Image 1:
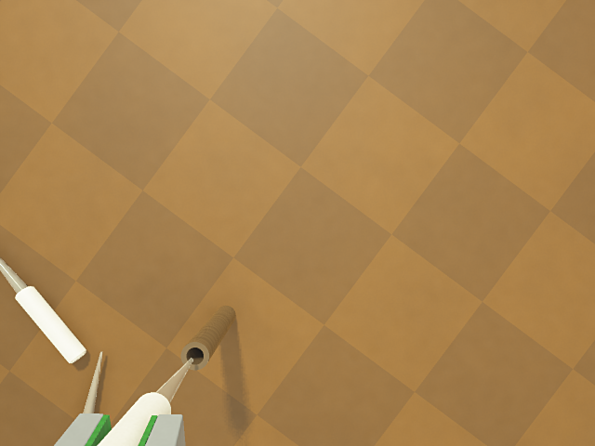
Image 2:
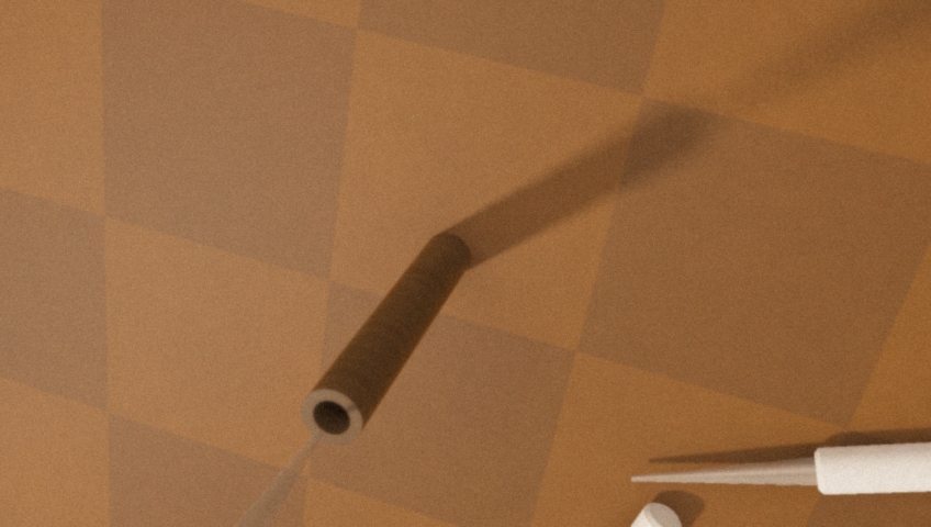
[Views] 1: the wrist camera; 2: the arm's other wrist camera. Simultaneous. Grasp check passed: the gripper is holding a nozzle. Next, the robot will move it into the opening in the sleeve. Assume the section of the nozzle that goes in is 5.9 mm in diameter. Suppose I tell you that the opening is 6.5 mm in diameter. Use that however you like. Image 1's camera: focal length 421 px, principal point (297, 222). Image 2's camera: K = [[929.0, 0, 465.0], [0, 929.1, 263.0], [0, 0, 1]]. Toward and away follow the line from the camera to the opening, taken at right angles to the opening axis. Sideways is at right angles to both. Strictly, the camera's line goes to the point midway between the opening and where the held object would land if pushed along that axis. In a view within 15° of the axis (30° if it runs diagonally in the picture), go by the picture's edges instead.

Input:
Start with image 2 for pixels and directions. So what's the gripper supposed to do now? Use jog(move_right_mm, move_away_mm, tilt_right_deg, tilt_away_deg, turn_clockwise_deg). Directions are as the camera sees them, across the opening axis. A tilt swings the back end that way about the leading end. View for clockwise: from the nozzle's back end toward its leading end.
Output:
jog(0.1, -0.2, 0, 0, 0)
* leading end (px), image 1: (191, 359)
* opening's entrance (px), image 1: (195, 356)
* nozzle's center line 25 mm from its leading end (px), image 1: (170, 387)
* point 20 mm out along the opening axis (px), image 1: (179, 376)
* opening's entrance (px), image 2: (331, 417)
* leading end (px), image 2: (318, 434)
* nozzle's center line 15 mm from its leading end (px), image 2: (275, 494)
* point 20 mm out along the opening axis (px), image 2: (275, 495)
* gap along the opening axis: 4.6 mm
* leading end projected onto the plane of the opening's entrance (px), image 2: (330, 418)
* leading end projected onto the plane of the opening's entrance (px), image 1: (195, 355)
